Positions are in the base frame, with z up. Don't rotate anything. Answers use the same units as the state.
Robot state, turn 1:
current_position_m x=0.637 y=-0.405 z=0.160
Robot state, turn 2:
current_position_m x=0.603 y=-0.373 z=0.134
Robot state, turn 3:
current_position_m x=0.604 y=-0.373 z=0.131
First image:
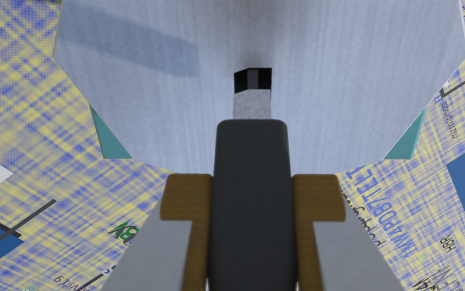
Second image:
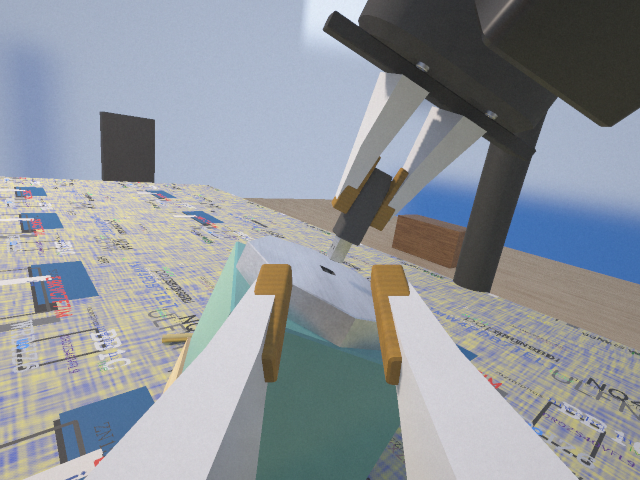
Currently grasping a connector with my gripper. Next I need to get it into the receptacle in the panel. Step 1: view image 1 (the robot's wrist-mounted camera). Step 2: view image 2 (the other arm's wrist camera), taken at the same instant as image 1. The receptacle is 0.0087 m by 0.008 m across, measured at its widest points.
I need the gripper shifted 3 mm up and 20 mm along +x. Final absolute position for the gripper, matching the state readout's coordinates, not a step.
x=0.624 y=-0.373 z=0.134

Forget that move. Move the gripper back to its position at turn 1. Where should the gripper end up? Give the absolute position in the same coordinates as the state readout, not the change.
x=0.637 y=-0.405 z=0.160
